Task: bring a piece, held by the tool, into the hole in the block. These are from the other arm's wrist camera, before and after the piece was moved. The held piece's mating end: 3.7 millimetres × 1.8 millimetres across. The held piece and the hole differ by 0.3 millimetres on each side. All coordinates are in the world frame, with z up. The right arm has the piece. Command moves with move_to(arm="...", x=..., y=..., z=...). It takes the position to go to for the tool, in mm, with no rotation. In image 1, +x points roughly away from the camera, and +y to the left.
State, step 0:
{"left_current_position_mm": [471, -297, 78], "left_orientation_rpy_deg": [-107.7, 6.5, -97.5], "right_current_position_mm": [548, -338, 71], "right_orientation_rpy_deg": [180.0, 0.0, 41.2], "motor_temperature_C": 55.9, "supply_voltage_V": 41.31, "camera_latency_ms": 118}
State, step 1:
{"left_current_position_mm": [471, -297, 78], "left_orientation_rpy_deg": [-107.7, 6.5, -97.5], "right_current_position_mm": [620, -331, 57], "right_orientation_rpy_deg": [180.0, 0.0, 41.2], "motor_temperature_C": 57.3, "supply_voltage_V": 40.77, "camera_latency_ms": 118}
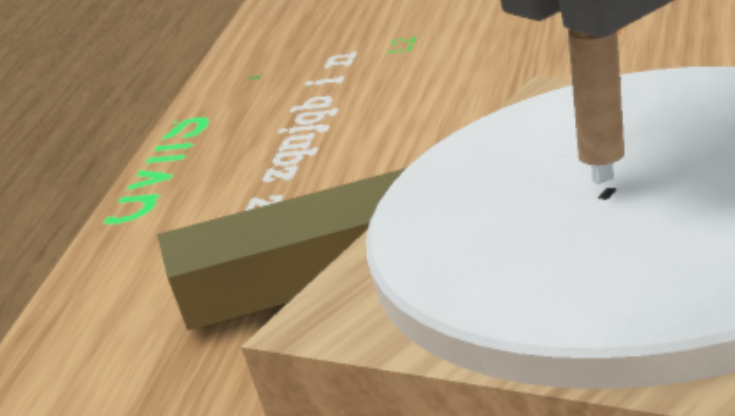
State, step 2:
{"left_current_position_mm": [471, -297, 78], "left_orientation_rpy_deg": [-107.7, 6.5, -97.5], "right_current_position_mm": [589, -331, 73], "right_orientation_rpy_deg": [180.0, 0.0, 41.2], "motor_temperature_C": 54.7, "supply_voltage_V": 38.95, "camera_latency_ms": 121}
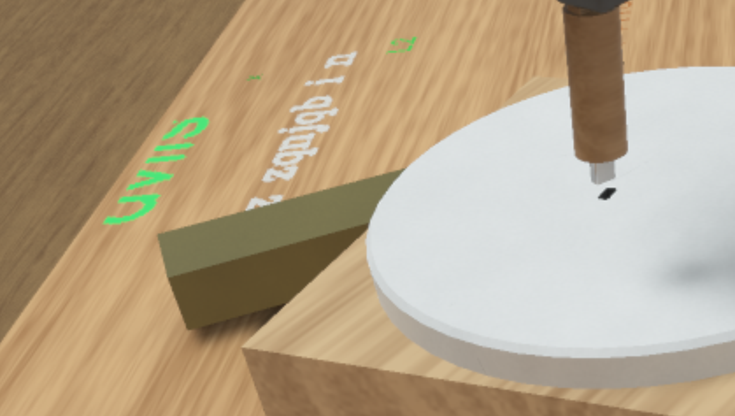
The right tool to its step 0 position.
move_to(arm="right", x=548, y=-338, z=71)
